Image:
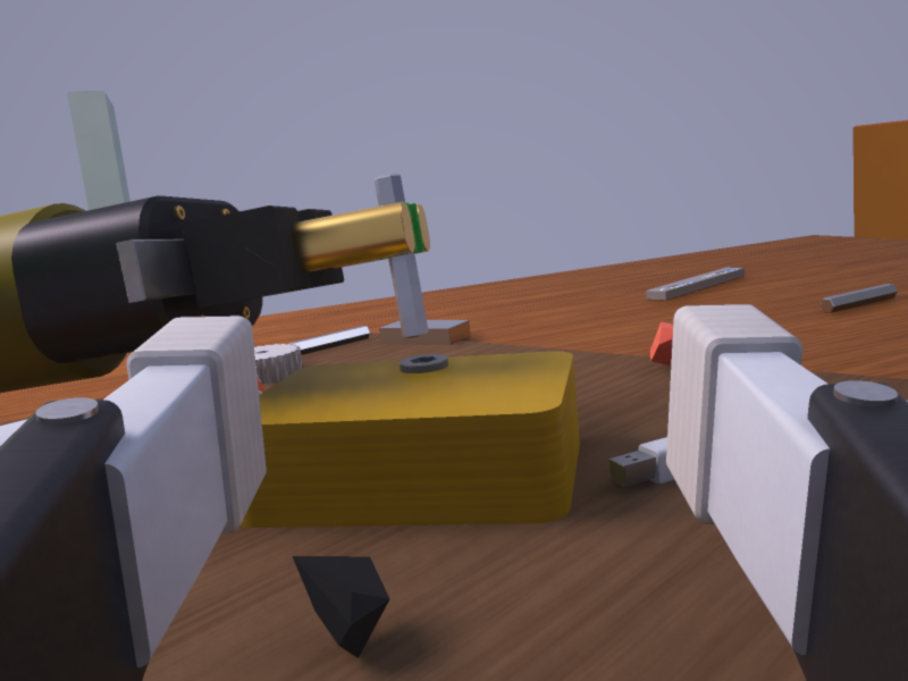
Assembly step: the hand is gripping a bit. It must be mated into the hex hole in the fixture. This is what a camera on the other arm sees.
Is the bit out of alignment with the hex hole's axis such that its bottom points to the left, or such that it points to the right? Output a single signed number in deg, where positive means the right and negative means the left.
4

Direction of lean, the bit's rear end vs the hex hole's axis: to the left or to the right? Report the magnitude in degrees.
4° left

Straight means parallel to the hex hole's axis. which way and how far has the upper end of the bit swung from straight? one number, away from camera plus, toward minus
+6°

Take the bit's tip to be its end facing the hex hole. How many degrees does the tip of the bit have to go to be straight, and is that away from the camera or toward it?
6°, away from the camera

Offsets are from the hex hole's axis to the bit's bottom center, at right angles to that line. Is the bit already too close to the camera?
Yes

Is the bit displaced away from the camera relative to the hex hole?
No

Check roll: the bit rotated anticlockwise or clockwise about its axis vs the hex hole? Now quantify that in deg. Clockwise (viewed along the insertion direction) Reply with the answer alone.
0°

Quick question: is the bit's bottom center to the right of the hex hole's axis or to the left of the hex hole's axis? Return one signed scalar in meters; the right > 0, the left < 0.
-0.0017

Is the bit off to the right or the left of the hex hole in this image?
The left

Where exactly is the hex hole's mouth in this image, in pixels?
[423, 359]

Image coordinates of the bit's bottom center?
[415, 336]

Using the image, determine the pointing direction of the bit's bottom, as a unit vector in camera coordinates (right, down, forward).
[0.17, 0.98, 0.09]

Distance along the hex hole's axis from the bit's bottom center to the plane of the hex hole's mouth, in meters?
0.0102 m

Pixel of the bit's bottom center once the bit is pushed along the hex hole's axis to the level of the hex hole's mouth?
[419, 364]
